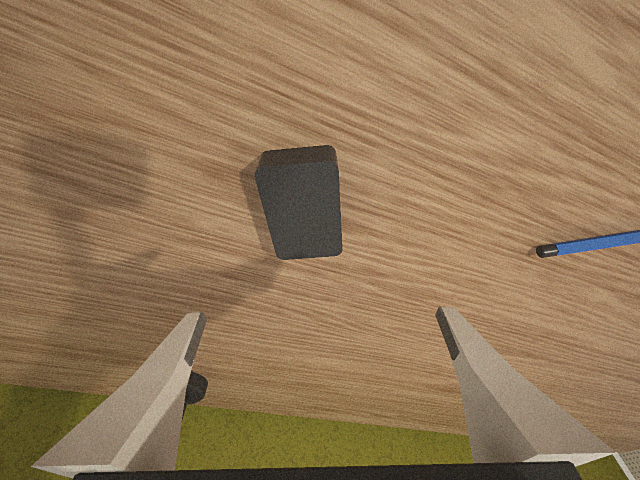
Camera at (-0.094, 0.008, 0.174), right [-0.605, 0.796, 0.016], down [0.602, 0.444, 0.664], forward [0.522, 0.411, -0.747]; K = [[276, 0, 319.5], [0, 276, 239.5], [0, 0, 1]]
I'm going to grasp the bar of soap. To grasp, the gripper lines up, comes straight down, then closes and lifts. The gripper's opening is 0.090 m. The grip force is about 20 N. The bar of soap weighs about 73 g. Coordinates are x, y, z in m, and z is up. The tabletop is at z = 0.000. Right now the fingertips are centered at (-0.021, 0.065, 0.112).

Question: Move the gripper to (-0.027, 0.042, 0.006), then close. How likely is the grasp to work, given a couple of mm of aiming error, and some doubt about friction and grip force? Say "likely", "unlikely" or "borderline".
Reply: borderline
